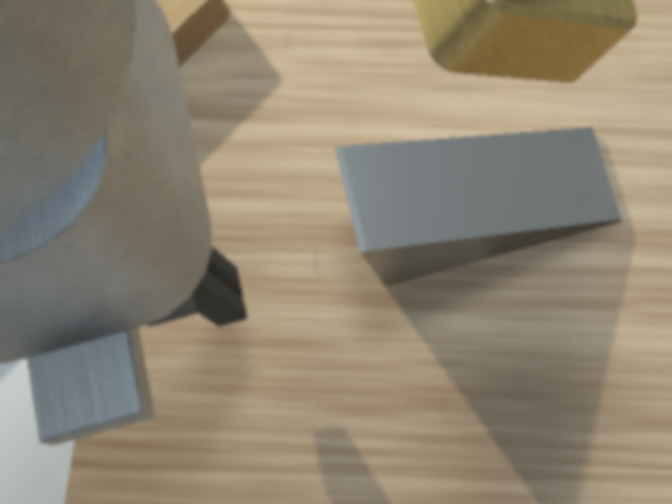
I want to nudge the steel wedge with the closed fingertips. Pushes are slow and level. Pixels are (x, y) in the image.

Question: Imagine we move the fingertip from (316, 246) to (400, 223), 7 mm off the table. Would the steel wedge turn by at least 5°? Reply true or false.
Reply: false
